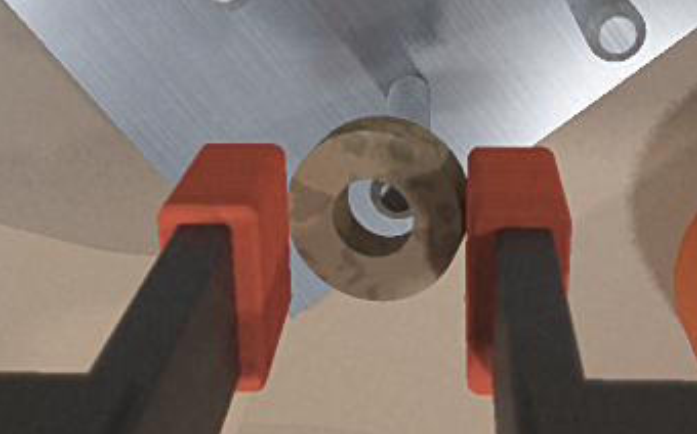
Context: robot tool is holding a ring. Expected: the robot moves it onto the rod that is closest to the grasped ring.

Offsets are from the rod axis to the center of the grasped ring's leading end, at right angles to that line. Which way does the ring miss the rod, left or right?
left
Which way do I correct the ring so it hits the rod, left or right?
right
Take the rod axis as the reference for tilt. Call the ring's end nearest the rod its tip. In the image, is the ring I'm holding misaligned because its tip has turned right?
Yes
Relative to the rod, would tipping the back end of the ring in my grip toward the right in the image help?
Yes
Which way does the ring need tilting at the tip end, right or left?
Left
